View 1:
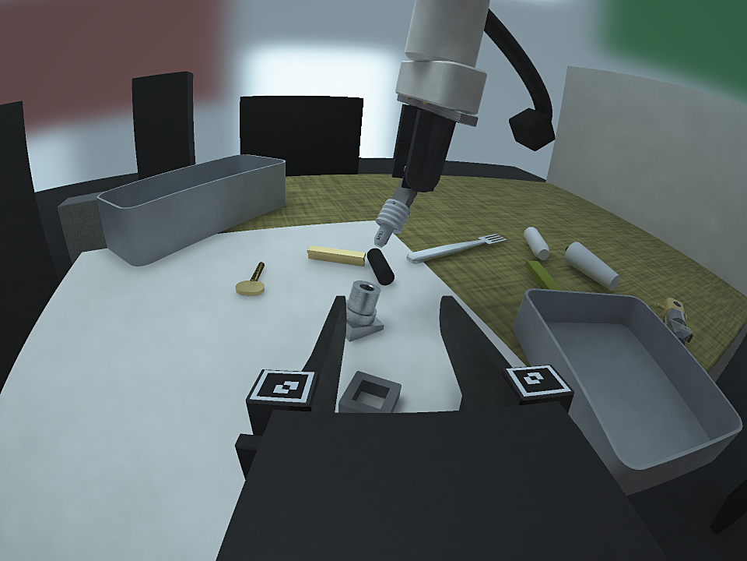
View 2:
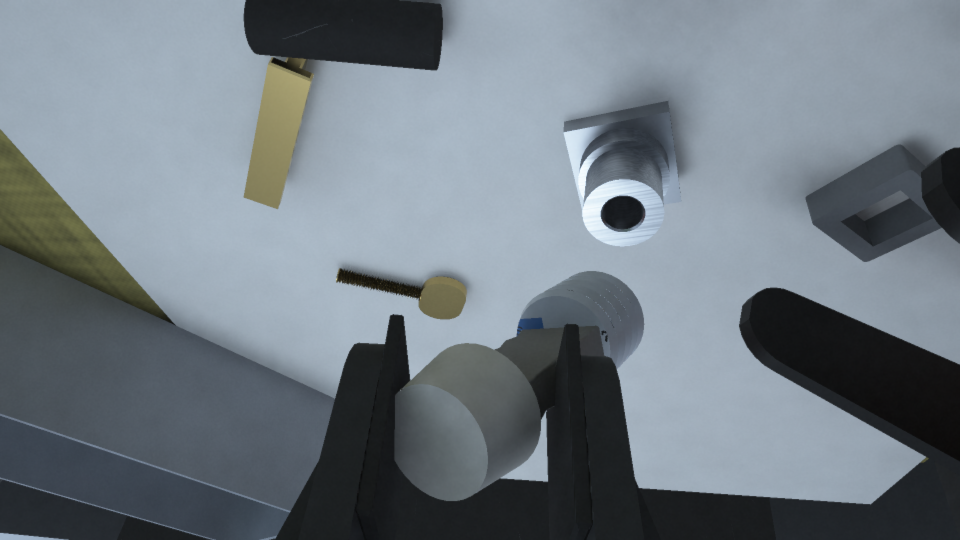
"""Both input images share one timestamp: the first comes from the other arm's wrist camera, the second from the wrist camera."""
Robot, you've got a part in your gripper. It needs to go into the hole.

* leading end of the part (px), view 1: (377, 245)
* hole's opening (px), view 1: (367, 287)
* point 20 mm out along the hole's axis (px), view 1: (375, 260)
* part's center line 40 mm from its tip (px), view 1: (404, 195)
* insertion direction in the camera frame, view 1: [-0.28, 0.89, 0.36]
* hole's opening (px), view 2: (622, 214)
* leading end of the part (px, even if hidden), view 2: (621, 299)
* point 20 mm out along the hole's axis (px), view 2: (622, 263)
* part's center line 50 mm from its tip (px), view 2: (509, 384)
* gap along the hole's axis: 30.3 mm
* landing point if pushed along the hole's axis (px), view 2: (622, 219)
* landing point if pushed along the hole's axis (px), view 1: (364, 286)
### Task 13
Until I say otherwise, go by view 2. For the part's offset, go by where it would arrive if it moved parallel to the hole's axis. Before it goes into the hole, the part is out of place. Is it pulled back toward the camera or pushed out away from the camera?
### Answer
Pushed out
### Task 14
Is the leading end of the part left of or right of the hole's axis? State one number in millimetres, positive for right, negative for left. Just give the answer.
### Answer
-0.1
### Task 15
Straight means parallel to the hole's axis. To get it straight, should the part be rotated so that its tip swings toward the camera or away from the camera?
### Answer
Toward the camera
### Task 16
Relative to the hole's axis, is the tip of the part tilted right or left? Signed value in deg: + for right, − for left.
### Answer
+18.3
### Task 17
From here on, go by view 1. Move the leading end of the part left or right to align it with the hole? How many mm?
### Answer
right, 1.4 mm
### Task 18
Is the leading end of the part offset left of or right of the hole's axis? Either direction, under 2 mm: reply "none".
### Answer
none
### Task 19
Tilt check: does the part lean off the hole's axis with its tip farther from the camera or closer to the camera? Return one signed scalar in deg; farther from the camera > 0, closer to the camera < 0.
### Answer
-29.0
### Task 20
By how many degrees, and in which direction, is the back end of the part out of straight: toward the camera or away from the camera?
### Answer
29.0°, away from the camera
